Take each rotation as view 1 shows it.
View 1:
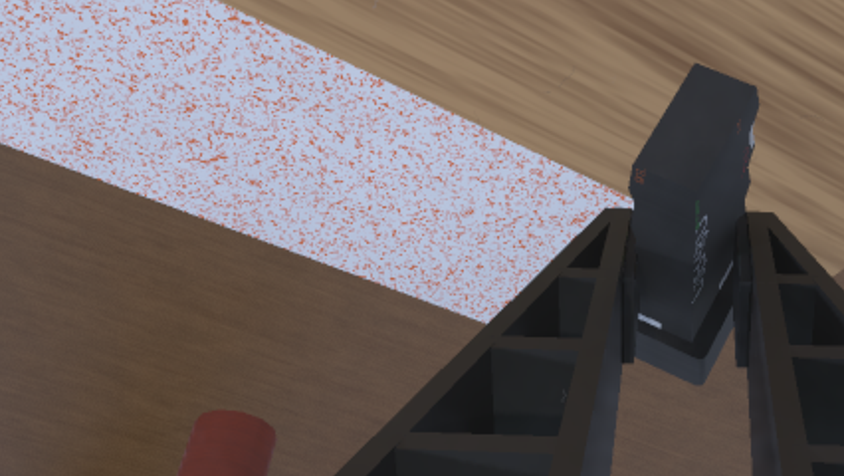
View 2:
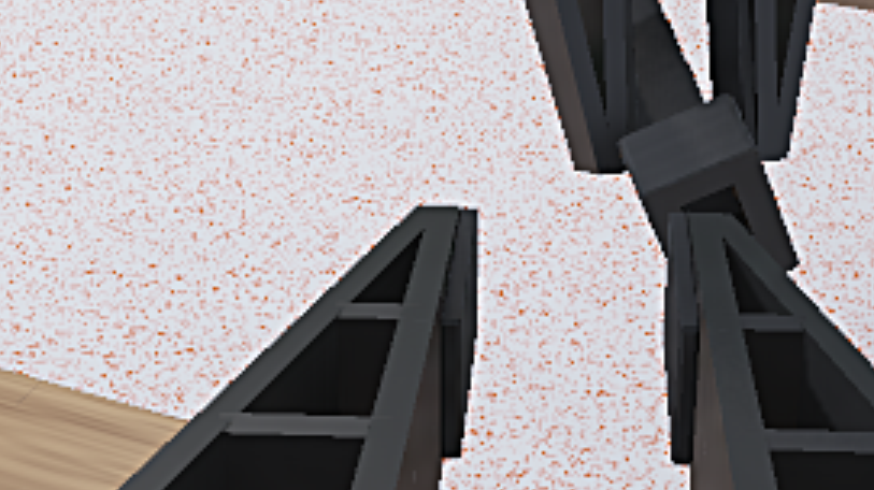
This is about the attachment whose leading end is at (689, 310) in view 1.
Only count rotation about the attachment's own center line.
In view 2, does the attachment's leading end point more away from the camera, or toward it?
Toward

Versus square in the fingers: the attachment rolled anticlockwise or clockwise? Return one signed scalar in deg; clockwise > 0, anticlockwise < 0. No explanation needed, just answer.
25
